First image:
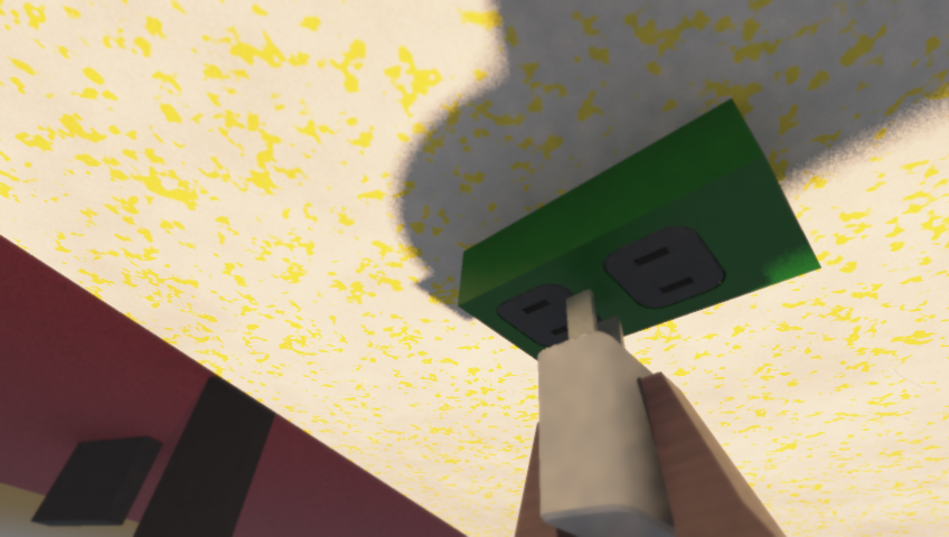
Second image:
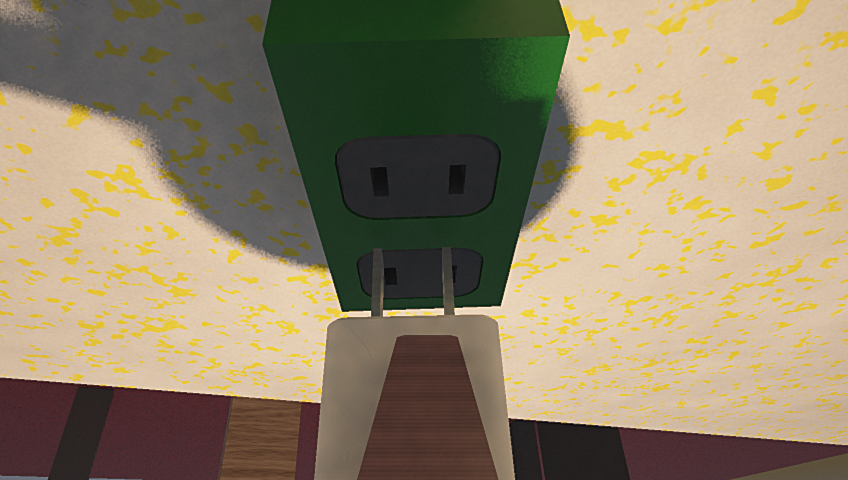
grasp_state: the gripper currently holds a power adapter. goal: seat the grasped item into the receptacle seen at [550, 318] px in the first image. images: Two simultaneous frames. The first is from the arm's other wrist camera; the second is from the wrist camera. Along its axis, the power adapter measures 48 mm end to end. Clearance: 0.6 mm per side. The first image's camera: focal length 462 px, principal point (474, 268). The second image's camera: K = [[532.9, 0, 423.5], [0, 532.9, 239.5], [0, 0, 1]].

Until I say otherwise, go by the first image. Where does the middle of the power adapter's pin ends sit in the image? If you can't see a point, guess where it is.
(593, 307)

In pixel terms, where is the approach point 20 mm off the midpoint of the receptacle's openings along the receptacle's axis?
(554, 388)

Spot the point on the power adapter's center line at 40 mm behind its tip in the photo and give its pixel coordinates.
(614, 482)

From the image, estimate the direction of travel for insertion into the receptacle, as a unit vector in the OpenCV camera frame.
[0.06, -0.76, 0.65]

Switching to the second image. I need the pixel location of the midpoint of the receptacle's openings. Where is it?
(420, 275)

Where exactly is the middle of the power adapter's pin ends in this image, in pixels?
(412, 255)

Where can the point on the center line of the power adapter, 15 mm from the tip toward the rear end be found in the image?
(413, 328)

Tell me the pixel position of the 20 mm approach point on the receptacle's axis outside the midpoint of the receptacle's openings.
(423, 365)

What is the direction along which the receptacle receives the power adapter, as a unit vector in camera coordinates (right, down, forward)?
[-0.04, -0.83, 0.56]

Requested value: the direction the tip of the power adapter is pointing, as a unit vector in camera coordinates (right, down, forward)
[-0.02, -0.83, 0.56]

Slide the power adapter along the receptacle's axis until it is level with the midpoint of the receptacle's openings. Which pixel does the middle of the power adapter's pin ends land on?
(412, 241)

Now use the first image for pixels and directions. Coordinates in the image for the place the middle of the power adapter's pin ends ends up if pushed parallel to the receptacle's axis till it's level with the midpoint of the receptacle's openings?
(592, 297)

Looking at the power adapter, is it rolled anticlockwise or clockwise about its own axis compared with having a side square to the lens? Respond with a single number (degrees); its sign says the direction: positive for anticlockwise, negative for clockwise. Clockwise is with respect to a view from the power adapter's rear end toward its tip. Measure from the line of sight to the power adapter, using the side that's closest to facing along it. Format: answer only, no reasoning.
+27

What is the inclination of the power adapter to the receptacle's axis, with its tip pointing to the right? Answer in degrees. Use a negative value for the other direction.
0

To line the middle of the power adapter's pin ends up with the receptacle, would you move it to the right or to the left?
left

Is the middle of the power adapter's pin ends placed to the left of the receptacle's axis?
no

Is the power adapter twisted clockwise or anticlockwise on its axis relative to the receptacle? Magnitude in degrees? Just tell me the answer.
0°

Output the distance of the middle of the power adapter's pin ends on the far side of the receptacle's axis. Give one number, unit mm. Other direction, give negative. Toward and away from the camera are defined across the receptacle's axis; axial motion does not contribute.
-8

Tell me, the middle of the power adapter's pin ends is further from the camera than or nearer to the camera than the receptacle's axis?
nearer
